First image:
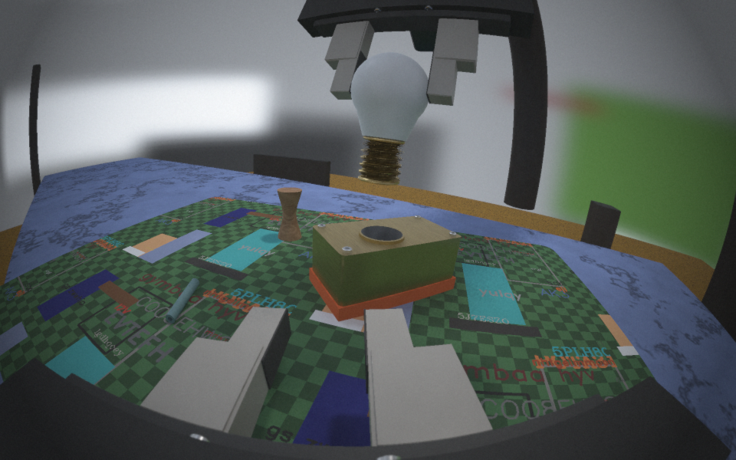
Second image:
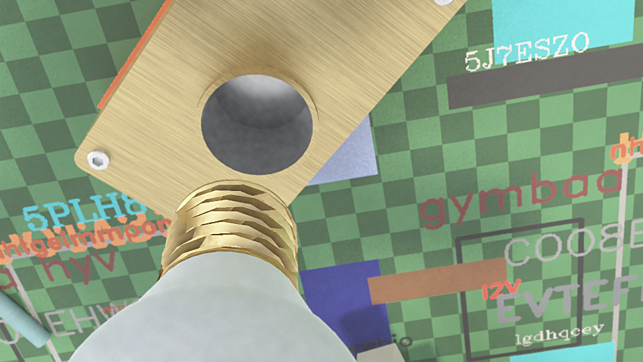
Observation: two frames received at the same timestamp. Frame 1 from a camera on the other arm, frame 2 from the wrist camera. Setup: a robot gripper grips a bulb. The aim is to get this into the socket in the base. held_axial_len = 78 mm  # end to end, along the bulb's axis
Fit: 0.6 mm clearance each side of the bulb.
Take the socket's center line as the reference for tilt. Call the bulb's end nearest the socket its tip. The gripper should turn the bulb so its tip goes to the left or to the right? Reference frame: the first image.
So the tip goes to the right.
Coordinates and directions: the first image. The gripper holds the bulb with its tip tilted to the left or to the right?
The tip is tilted to the left.
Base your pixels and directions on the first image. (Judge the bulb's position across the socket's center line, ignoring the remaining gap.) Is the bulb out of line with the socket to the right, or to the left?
left
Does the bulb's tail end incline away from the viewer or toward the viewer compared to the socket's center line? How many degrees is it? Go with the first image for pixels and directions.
Away, 1.0°
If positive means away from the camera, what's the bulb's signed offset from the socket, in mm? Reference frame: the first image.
-5 mm
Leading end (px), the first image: x=378, y=181
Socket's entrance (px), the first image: x=381, y=232
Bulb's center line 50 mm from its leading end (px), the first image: x=389, y=98
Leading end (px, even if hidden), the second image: x=234, y=230
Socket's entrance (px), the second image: x=257, y=127
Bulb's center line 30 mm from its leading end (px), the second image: x=224, y=329
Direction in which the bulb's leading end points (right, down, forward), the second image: [-0.06, -0.49, 0.87]
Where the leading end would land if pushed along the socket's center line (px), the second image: x=245, y=151
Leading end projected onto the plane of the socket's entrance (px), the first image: x=373, y=234
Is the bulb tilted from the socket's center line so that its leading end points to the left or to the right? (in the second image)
Left
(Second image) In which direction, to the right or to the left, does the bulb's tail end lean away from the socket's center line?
Right
